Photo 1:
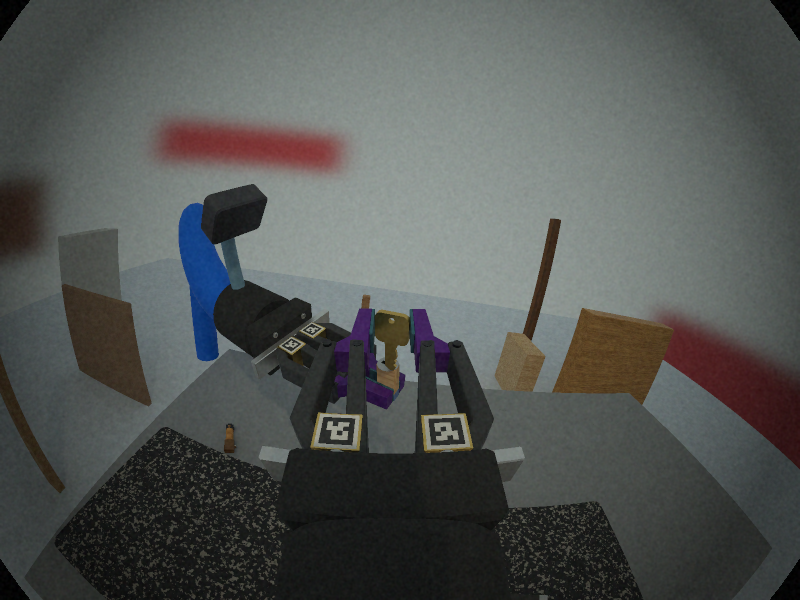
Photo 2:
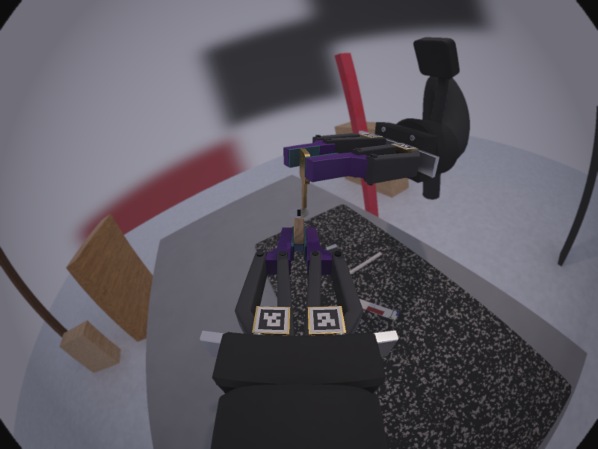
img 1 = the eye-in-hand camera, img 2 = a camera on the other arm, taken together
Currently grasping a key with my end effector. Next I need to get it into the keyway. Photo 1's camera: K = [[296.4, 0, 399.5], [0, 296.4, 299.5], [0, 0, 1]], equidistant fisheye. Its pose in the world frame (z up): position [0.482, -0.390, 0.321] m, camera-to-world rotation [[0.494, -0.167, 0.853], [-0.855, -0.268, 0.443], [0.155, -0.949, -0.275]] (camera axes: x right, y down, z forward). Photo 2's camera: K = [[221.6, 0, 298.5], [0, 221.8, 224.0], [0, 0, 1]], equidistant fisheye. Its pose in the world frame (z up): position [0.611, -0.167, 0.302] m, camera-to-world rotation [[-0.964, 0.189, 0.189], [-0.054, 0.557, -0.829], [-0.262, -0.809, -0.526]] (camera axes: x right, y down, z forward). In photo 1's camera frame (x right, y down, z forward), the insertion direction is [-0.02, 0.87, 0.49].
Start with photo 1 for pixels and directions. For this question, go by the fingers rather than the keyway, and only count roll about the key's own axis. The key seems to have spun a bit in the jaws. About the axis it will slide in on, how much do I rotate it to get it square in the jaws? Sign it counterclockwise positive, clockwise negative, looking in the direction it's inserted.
19°

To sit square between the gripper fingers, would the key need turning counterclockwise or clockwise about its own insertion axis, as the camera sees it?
Counterclockwise

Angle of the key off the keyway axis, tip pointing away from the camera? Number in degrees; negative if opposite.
0

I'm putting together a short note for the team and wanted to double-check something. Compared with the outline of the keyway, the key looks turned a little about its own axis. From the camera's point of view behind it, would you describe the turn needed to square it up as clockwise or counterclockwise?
Clockwise

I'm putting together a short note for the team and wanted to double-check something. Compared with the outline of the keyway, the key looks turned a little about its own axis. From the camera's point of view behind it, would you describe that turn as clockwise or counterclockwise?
Counterclockwise

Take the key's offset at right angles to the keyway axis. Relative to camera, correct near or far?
Far

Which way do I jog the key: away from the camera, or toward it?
away
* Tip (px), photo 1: (391, 368)
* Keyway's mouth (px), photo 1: (387, 363)
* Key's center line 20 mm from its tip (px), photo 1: (392, 345)
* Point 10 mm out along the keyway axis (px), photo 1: (387, 352)
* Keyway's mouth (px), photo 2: (298, 212)
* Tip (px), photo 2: (303, 208)
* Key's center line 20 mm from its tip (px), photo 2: (304, 183)
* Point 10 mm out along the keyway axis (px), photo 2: (298, 200)
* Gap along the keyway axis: 0.6 mm
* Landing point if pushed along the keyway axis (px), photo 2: (303, 209)
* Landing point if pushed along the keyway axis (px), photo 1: (391, 369)

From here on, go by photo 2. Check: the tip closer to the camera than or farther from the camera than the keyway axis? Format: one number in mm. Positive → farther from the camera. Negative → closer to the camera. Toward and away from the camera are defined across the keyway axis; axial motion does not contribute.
5.2

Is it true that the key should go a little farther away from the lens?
No
